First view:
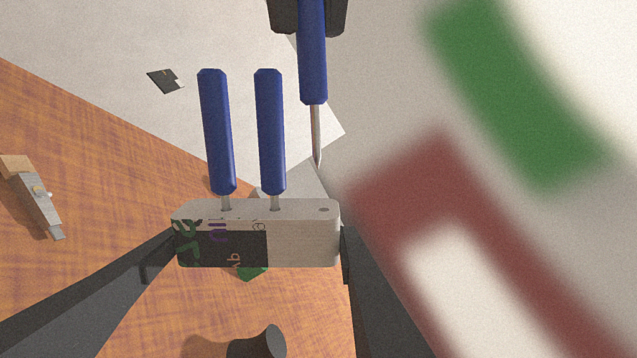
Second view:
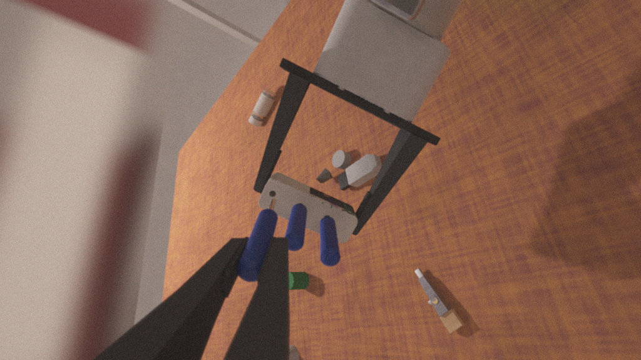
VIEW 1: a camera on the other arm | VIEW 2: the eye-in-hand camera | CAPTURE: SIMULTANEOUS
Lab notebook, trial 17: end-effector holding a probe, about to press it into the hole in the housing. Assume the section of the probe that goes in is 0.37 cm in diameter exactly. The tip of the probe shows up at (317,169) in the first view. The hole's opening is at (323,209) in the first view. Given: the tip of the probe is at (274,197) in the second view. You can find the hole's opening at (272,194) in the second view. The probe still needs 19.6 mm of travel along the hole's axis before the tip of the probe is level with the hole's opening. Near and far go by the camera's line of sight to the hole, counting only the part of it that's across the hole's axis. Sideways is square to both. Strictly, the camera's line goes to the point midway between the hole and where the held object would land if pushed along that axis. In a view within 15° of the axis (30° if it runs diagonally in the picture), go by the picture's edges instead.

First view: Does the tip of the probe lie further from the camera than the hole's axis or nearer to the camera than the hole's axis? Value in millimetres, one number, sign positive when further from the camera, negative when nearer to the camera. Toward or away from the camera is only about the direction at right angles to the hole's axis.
-5.0
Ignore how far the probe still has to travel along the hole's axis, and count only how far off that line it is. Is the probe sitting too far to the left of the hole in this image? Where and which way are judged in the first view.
Yes
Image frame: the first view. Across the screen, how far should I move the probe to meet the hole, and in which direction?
2.5 mm to the right
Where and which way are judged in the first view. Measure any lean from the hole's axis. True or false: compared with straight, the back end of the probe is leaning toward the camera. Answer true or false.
false
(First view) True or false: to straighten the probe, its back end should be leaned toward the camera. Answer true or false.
true
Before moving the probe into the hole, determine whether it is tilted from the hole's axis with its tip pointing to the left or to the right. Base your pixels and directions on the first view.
right
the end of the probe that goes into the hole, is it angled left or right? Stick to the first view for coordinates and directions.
right
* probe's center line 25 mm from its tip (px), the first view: (314,105)
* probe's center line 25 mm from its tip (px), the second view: (268,215)
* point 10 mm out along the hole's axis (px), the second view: (270,198)
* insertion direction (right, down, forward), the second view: [-0.01, -0.25, 0.97]
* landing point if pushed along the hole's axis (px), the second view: (278,189)
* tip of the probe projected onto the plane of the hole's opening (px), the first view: (317,213)
